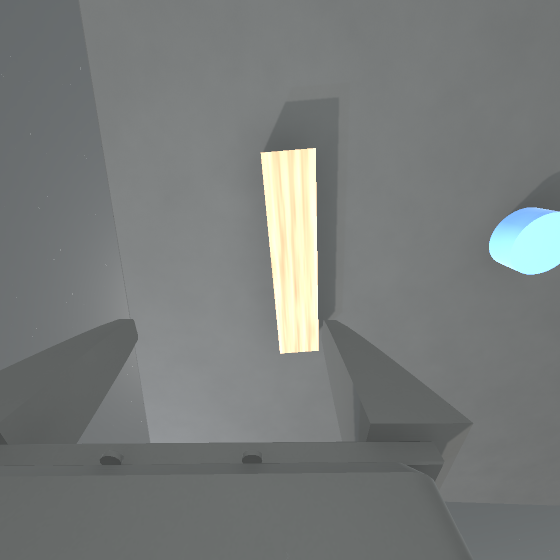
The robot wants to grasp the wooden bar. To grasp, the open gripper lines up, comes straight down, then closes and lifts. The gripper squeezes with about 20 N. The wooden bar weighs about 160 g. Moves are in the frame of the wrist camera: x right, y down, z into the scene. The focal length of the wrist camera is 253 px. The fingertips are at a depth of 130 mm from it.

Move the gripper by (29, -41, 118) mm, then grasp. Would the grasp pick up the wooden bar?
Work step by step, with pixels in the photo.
Open fingertips: (235, 263) and (332, 264)
Their height above the table: 23 mm
Way in: clear.
The fingers overlap it by 6 mm from their tips.
Width at the pads: 45 mm
Once gripped, the pads press on it about 5° from head-on.
Weight: about 160 g
Center of mass: (293, 263), 3 mm horizontally from the middle of where it's gripped
The pads can hold that.
Answer: Yes.
